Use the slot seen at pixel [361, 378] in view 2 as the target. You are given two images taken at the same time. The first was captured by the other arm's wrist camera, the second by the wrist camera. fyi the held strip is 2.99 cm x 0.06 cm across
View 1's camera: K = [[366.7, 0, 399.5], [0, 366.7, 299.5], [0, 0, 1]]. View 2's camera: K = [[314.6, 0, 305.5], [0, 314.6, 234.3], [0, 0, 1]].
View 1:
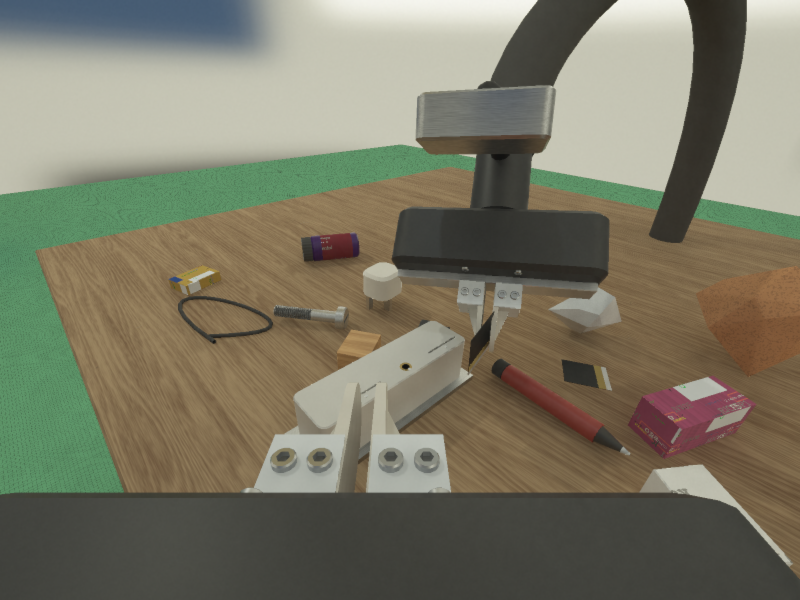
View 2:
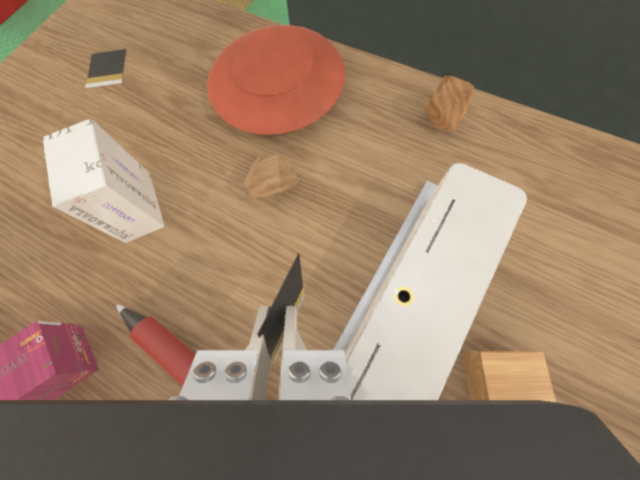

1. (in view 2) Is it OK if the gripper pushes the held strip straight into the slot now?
No. Tilt the held strip's back end 2.1° left and 14.7° down in the image, pivoting on its leading end. Twist it 9.3° clockwise, as seen from its back end. Move the held strip 29.0 mm right and 19.3 mm down in the image. Then guide it straight in.

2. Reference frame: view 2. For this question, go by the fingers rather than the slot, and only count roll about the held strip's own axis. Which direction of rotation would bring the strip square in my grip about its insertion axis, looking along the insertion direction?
Counterclockwise

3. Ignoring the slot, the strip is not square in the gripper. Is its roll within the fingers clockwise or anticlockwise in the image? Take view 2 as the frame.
Clockwise

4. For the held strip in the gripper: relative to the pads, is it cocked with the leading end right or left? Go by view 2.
right
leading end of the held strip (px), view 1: (478, 360)
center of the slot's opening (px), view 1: (441, 344)
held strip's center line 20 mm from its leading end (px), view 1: (481, 342)
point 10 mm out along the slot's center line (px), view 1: (443, 334)
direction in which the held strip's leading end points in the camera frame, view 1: [0.08, 0.71, 0.70]
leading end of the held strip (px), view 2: (289, 327)
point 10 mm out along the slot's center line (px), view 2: (363, 380)
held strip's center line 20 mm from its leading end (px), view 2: (284, 310)
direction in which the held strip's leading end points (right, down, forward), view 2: [0.04, 0.56, 0.83]
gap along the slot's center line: 7.4 mm
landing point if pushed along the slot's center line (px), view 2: (291, 328)
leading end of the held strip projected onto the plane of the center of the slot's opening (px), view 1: (477, 368)
